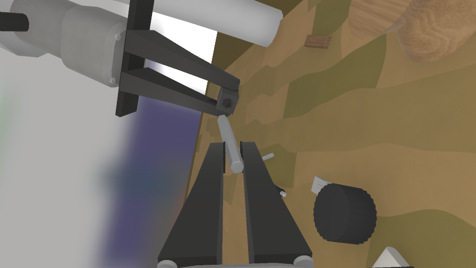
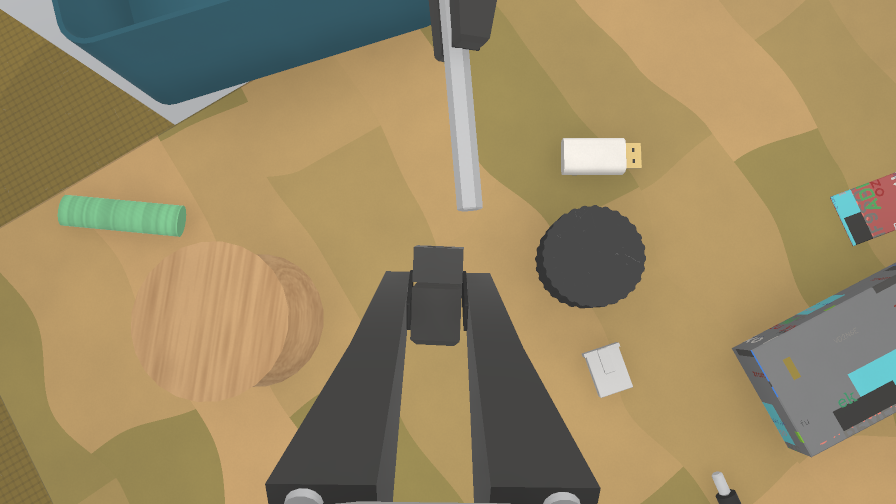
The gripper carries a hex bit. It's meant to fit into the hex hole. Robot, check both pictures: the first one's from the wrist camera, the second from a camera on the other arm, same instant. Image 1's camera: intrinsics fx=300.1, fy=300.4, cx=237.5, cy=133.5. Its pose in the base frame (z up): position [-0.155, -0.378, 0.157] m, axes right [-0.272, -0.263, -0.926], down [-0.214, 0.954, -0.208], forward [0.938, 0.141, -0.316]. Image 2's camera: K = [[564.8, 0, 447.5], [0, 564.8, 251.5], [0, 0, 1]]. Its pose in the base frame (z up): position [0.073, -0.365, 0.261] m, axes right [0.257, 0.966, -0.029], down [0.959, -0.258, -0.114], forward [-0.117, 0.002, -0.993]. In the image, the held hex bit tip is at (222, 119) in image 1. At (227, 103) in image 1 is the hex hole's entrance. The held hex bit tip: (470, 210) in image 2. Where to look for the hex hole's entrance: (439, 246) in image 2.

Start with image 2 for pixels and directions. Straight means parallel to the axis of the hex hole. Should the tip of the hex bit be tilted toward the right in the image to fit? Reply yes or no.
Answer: no
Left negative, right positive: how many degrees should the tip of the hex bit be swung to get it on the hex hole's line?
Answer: -7°
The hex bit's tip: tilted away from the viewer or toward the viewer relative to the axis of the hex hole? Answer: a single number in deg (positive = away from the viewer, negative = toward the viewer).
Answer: -5
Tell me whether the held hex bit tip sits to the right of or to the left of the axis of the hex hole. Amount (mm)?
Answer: right, 8.1 mm
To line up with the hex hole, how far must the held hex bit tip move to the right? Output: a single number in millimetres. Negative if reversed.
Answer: -8.1
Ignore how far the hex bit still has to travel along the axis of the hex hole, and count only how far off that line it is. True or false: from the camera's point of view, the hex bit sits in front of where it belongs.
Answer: True
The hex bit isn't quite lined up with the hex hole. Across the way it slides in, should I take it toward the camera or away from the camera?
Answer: away
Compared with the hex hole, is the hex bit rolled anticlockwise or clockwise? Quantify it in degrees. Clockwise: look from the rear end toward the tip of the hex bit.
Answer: clockwise, 3°
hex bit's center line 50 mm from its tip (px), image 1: (231, 148)
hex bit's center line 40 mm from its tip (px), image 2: (457, 70)
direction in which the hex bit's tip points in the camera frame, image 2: [0.09, 1.00, -0.04]
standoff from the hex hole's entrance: 10.8 mm
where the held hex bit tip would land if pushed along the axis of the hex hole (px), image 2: (468, 248)
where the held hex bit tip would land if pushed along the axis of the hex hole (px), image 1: (222, 113)
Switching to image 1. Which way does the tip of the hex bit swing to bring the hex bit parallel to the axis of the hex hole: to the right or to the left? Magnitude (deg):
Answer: right, 7°
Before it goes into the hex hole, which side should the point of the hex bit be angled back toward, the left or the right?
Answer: It should be angled back toward the right.
